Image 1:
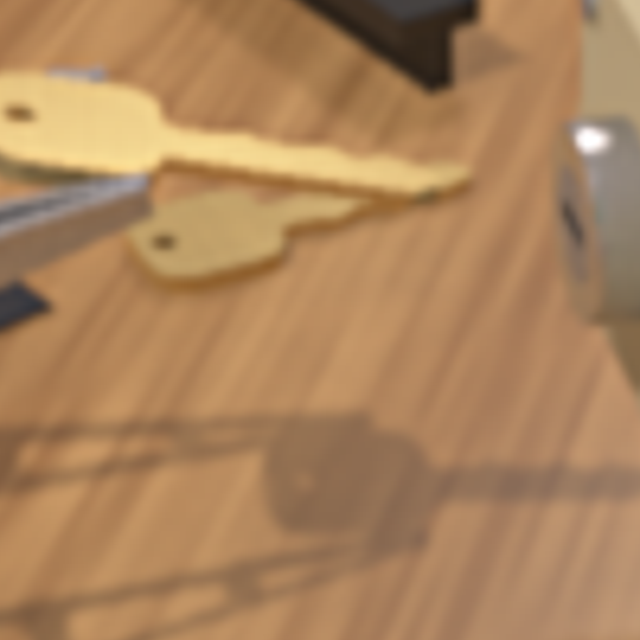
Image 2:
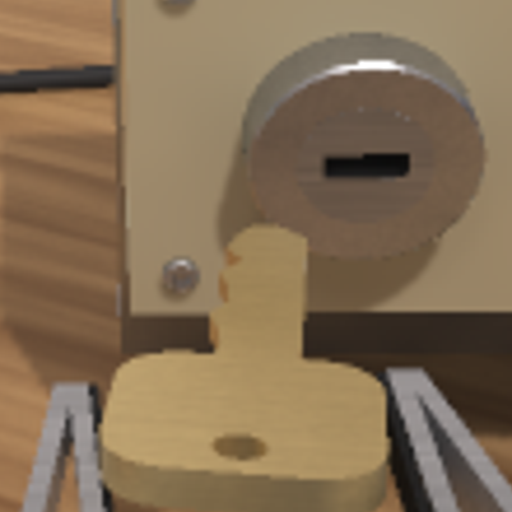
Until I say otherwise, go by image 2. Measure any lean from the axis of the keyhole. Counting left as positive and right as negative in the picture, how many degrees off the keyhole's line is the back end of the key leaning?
5°

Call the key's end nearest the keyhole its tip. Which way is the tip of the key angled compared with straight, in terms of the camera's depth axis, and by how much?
Away from the camera, 14°

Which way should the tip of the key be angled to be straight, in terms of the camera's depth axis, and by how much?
Toward the camera, 14°

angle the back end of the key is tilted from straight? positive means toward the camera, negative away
+14°

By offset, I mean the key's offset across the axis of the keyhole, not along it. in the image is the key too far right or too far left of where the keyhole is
too far left
